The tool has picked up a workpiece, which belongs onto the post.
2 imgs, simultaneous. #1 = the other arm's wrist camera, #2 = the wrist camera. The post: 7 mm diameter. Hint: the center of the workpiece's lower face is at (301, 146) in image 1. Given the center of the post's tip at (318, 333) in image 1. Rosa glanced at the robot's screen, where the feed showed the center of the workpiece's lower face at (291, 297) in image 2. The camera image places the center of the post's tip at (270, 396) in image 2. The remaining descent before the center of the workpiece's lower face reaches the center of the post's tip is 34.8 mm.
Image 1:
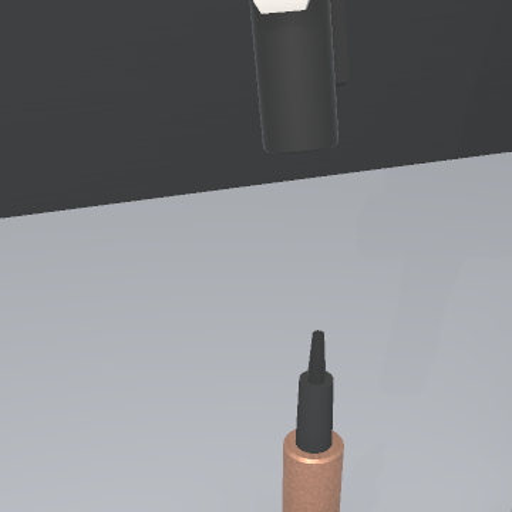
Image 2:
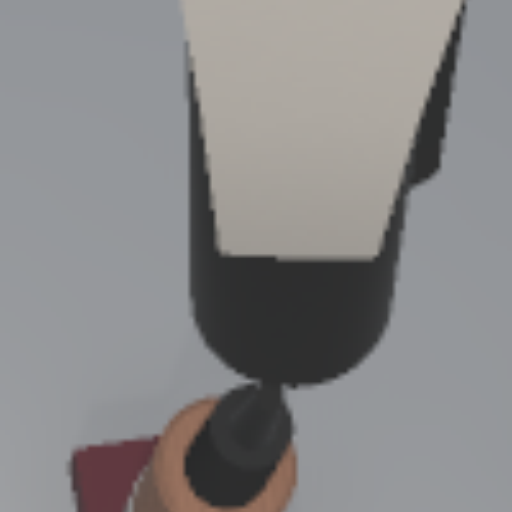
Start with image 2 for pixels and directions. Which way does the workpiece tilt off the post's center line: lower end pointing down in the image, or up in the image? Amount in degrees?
Down, 13°

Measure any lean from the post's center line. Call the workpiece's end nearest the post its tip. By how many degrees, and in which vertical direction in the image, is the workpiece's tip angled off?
13° down

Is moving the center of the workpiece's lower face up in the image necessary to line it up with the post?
Yes

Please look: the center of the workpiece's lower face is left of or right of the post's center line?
Left

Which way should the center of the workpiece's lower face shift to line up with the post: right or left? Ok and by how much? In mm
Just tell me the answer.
Right, 3.8 mm

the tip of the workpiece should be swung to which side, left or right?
left

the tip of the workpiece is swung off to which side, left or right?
right
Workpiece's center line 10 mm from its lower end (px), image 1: (295, 77)
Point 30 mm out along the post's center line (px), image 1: (325, 171)
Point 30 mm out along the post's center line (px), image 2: (342, 281)
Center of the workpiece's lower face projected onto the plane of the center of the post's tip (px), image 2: (217, 428)
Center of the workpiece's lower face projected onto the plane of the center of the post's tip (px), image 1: (296, 339)

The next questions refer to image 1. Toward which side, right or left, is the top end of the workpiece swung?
left

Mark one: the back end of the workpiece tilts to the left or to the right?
left
